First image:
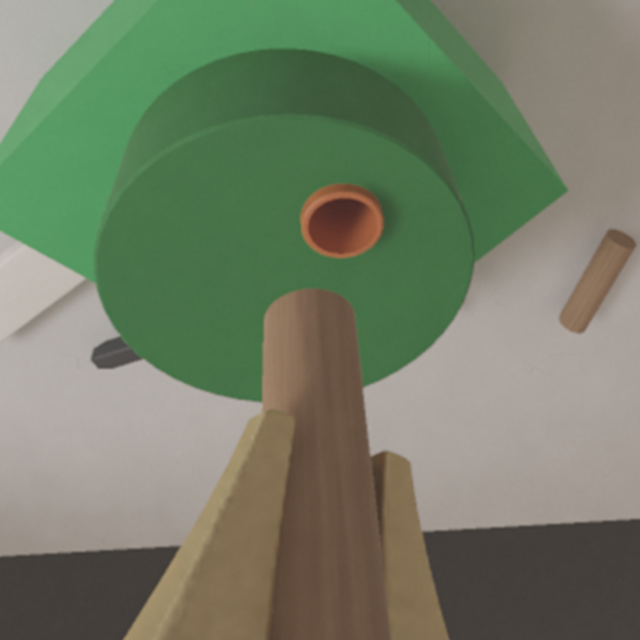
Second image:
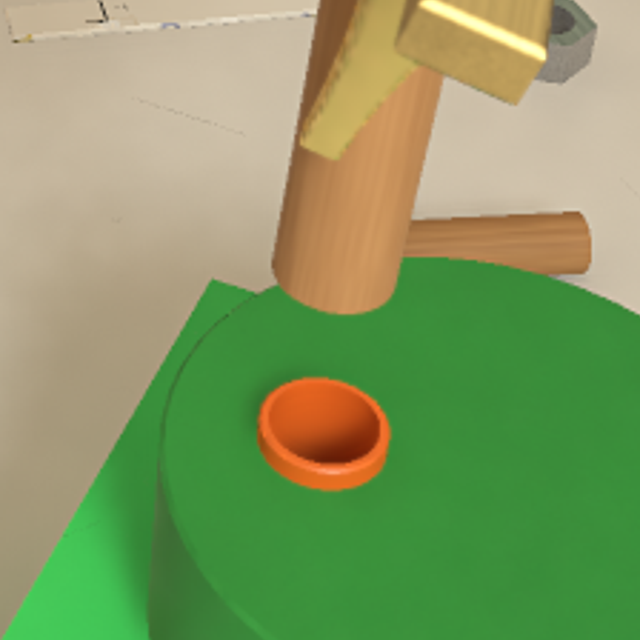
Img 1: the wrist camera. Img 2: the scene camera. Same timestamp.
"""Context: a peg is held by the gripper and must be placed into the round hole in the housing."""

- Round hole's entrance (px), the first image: (343, 226)
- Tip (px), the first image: (310, 320)
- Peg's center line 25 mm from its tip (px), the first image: (315, 442)
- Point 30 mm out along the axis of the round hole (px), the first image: (355, 316)
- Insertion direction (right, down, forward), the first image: [-0.21, -0.59, 0.78]
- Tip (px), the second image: (333, 271)
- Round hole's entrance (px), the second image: (324, 422)
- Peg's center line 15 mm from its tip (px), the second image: (352, 179)
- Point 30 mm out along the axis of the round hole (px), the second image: (346, 265)
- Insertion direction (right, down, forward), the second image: [0.01, 0.82, 0.57]
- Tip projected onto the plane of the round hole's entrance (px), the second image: (304, 479)
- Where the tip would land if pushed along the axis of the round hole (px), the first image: (303, 200)
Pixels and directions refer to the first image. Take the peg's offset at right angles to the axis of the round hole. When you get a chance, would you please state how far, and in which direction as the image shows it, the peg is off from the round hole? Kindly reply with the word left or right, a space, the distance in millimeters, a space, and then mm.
left 8 mm
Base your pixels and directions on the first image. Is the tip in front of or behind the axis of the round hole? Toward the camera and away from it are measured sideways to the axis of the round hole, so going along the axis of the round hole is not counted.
In front
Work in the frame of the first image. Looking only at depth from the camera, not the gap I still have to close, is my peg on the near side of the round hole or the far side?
It's on the near side.
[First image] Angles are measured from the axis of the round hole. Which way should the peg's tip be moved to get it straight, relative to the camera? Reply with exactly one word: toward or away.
away
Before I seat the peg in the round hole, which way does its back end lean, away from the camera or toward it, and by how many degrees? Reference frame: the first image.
Away from the camera, by 3.1 degrees.
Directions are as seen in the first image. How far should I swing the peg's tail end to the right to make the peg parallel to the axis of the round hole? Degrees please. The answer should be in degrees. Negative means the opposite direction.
0.8
